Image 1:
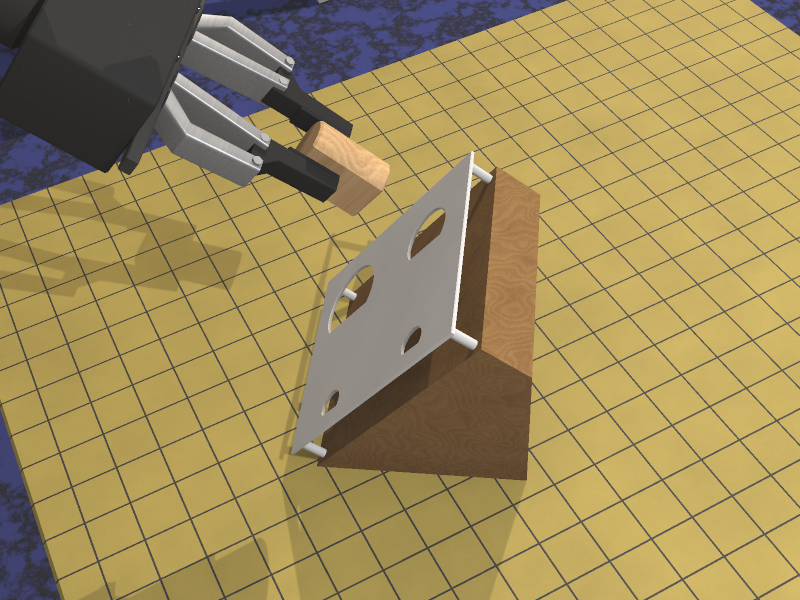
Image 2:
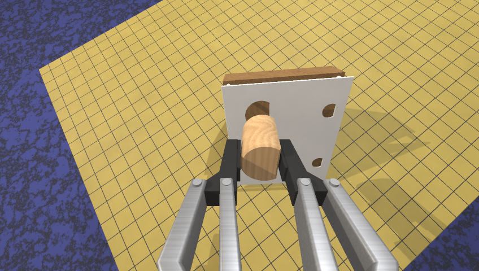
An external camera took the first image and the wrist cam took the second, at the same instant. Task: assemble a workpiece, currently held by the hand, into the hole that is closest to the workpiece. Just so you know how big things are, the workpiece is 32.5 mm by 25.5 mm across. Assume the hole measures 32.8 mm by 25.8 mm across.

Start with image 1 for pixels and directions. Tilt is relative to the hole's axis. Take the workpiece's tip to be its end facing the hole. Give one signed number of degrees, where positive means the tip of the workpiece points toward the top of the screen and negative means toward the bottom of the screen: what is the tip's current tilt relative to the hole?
-2
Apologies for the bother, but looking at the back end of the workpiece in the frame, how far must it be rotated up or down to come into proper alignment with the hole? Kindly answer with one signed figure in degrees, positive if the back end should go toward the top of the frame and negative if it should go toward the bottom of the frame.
-2°
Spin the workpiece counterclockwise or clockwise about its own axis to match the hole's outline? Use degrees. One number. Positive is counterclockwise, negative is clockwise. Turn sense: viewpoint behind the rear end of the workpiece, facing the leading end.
4
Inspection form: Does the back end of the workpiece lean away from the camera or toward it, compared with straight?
The back end leans 2° away from the camera.
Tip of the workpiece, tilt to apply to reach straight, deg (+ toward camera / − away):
-2°
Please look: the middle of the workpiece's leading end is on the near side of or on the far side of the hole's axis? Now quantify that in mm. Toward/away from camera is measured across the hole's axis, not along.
0.8 mm to the near side
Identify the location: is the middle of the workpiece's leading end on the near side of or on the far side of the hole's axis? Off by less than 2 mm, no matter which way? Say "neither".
neither
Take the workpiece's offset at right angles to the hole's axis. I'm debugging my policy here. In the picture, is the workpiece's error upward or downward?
Upward
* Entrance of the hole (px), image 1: (426, 234)
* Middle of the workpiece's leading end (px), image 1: (372, 192)
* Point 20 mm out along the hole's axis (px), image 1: (395, 216)
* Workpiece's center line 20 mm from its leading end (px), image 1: (340, 171)
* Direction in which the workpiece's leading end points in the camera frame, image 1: [0.80, 0.49, 0.35]
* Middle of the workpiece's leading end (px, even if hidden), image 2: (261, 131)
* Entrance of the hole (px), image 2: (260, 115)
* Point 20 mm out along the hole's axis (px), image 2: (262, 124)
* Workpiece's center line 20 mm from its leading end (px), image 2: (262, 144)
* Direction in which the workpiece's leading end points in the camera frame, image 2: [0.05, -0.55, 0.83]
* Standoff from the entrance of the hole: 37.5 mm
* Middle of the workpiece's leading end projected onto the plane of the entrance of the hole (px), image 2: (258, 112)
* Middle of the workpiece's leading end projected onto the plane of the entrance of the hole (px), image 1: (431, 227)
